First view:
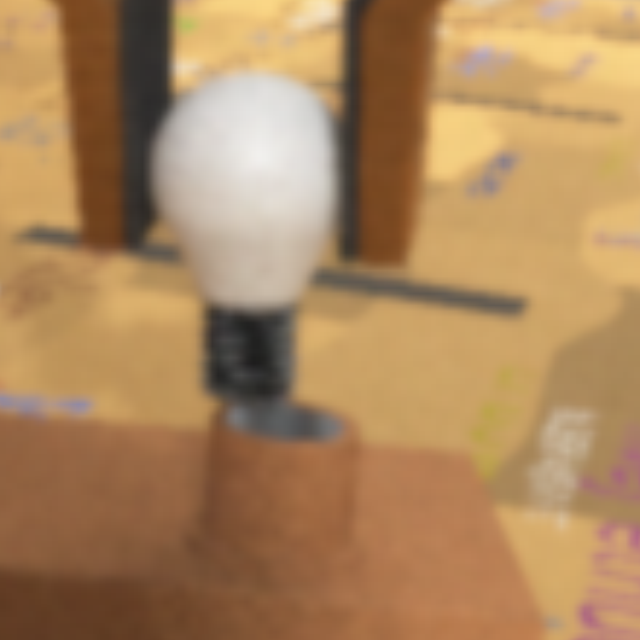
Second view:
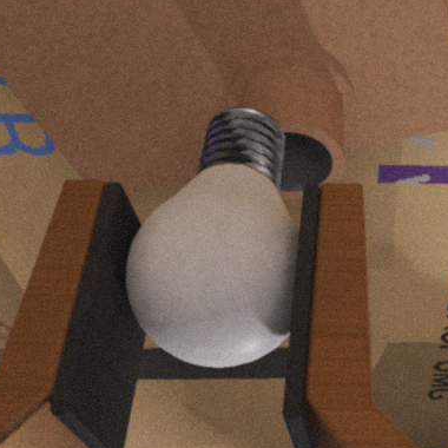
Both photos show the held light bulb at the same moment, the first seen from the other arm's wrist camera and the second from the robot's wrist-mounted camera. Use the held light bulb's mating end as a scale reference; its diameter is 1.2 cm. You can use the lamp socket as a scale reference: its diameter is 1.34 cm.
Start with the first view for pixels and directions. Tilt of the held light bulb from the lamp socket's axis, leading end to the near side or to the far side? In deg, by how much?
Near side, 0.7°

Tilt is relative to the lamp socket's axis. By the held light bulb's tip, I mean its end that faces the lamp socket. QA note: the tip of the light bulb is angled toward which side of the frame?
Right

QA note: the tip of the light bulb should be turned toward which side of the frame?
Left

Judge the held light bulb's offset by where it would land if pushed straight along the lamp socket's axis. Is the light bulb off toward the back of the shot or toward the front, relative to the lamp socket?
Toward the back

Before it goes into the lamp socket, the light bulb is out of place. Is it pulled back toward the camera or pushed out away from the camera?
Pushed out
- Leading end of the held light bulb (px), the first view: x=248, y=392
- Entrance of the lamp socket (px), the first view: x=286, y=422
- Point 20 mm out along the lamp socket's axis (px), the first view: x=301, y=251
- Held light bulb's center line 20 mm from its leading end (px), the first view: x=250, y=226
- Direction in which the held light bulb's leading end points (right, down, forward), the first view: [0.00, 0.99, 0.15]
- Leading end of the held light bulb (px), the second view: x=246, y=134
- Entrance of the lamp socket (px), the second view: x=290, y=163
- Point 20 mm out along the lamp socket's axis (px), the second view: x=286, y=264
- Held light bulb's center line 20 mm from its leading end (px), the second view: x=227, y=238
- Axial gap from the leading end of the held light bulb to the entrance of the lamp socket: 0.5 mm
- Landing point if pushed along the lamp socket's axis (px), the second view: x=247, y=132
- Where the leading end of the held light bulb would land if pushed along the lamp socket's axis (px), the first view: x=247, y=396
